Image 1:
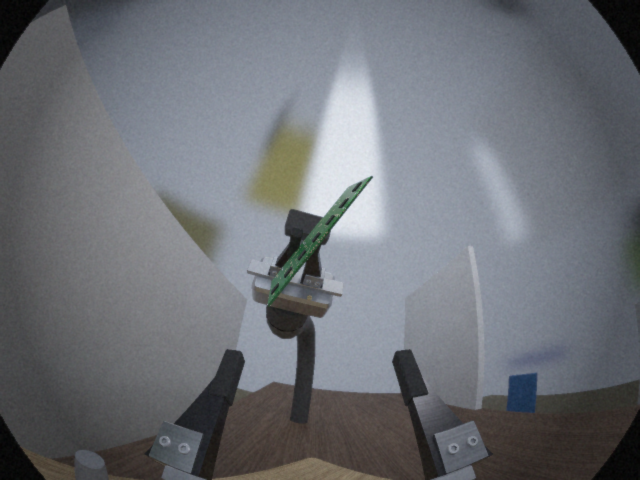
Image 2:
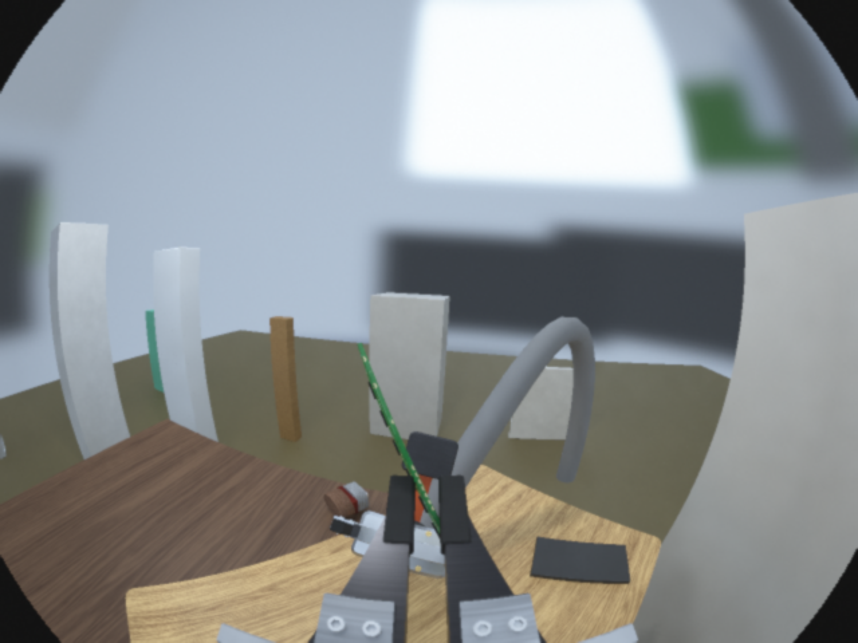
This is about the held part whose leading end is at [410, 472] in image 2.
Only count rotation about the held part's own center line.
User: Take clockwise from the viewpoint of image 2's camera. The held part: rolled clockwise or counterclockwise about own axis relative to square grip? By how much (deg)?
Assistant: 24.5 degrees counterclockwise
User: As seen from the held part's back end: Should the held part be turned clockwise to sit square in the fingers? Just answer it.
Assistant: yes
